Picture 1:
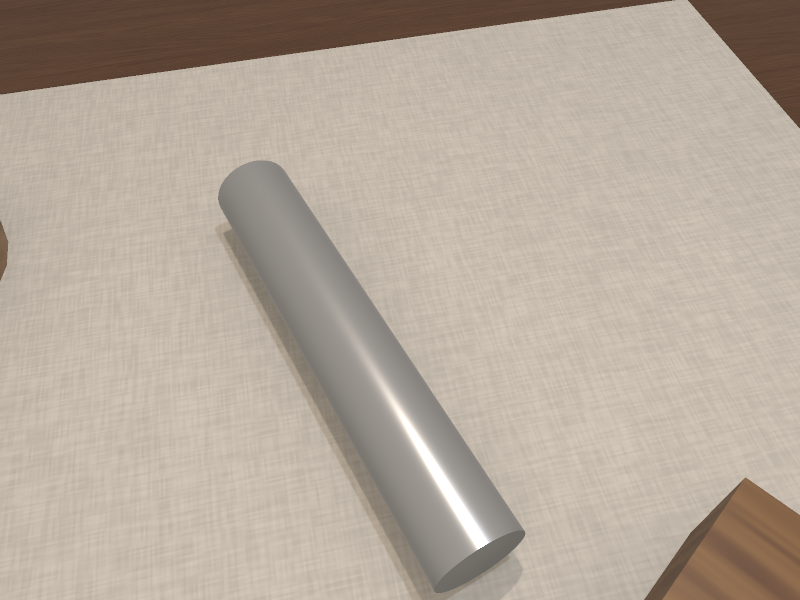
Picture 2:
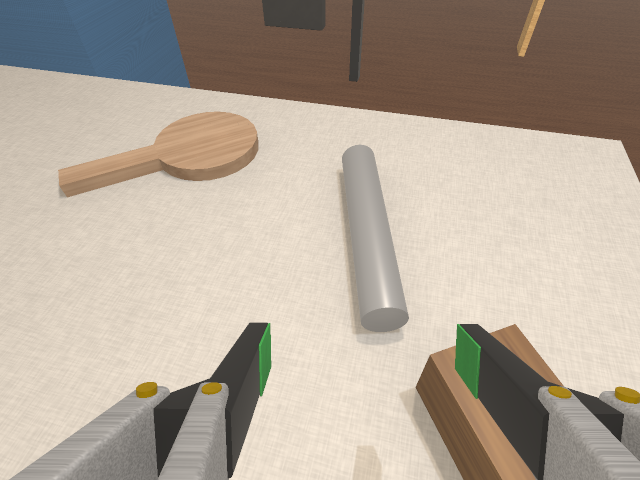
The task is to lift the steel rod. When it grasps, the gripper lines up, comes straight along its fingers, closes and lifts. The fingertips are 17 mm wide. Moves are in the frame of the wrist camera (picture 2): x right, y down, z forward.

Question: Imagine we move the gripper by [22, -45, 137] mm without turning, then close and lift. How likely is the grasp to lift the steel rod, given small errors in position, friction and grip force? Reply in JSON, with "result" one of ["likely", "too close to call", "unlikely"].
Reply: {"result": "unlikely"}

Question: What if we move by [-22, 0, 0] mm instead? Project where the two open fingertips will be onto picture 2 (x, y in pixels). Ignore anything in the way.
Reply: [210, 345] and [394, 346]

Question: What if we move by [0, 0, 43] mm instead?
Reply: [282, 320] and [423, 321]
